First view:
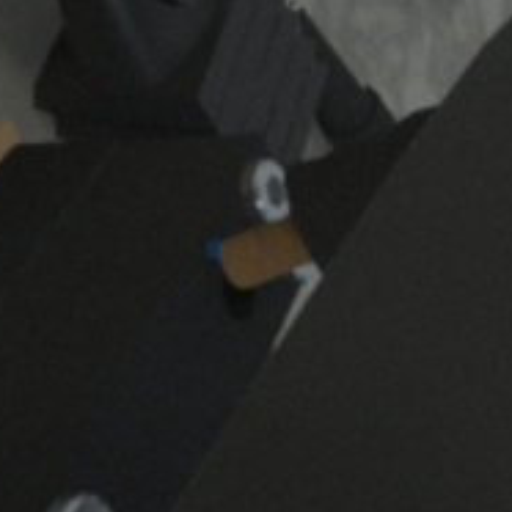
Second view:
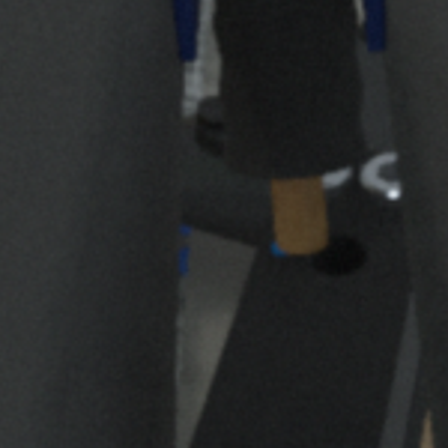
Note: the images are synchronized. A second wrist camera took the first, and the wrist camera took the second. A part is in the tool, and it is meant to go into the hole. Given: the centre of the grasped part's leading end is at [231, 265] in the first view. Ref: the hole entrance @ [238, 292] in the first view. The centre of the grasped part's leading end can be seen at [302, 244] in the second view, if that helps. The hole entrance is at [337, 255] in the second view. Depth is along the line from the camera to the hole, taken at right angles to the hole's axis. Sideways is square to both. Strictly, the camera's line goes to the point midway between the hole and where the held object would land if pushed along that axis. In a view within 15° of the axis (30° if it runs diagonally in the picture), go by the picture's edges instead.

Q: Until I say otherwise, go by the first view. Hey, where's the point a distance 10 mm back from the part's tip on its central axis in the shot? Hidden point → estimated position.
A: [320, 230]
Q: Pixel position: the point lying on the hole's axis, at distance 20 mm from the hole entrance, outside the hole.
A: [420, 283]
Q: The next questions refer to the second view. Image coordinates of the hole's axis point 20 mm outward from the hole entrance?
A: [331, 104]
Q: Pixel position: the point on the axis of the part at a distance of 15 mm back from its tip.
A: [291, 105]
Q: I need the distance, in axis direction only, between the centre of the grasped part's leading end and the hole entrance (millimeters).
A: 1.0
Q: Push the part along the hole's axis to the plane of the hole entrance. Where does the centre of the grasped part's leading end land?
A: [302, 251]
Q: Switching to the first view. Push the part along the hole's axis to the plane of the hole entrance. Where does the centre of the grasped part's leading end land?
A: [222, 265]
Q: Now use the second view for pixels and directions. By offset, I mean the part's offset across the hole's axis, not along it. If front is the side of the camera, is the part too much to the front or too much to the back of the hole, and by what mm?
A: Too much to the back, 0.9 mm.
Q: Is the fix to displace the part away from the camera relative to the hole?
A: No
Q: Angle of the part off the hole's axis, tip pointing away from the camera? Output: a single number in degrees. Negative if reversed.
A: -21
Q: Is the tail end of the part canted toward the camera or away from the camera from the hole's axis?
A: away
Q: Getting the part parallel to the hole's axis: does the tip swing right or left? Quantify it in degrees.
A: 1 degree left
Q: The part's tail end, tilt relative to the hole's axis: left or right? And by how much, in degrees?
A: 1 degree left
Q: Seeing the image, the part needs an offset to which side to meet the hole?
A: The right
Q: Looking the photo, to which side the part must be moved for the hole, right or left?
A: Right
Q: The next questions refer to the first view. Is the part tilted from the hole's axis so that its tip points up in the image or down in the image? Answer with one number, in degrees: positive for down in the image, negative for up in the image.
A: 18
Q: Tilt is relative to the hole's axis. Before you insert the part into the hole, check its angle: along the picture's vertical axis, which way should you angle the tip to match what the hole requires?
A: Up
